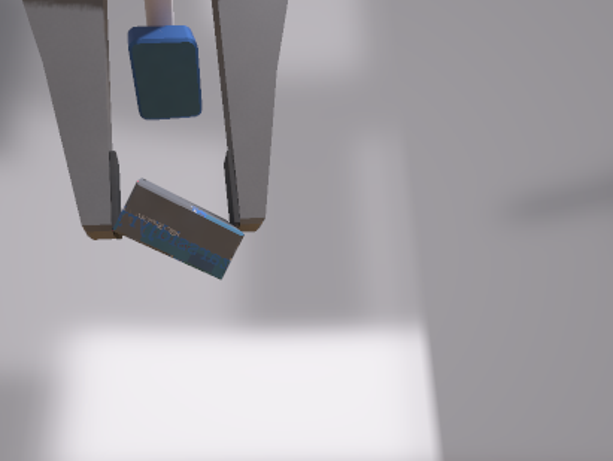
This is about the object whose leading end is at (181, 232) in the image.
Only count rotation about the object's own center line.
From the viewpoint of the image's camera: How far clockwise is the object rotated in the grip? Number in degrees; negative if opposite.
29.2

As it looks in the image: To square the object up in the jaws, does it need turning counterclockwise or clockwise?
Counterclockwise

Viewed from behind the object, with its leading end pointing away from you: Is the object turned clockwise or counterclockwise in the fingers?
Counterclockwise

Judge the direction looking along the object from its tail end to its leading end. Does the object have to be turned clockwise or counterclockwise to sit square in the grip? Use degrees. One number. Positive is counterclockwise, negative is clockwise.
-29.2
